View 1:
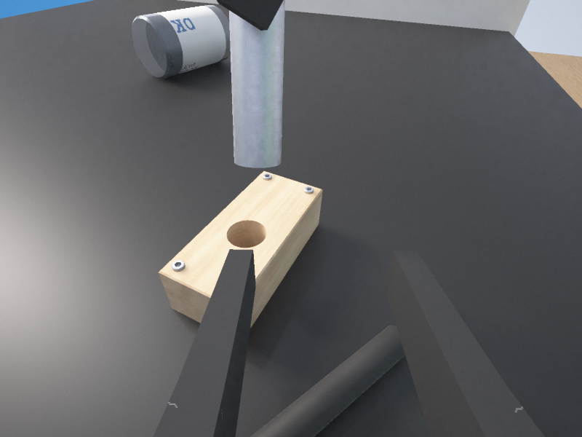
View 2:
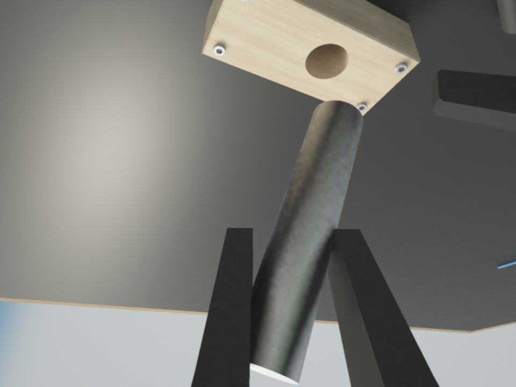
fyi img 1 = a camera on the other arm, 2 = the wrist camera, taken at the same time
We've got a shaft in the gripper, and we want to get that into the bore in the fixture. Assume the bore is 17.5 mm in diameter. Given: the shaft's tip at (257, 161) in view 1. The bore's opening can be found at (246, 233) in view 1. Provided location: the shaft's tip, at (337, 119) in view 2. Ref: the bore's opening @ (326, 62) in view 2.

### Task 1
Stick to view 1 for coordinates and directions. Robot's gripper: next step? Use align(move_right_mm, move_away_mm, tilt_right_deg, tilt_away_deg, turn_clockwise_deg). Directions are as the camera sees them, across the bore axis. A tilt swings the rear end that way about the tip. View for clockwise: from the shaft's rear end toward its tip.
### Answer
align(-6.1, 0.4, -3, -18, 0)
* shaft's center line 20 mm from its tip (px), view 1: (257, 104)
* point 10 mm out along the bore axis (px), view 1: (245, 216)
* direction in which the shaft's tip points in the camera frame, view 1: [-0.04, 0.92, 0.40]
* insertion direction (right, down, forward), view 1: [-0.03, 0.75, 0.66]
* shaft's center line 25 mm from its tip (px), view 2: (320, 178)
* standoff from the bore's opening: 36.4 mm
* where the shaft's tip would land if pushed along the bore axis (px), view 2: (328, 49)
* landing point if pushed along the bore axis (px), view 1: (260, 233)
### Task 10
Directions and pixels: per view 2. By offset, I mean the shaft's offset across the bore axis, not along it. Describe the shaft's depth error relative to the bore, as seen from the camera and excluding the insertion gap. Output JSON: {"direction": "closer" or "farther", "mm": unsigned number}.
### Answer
{"direction": "closer", "mm": 6.0}
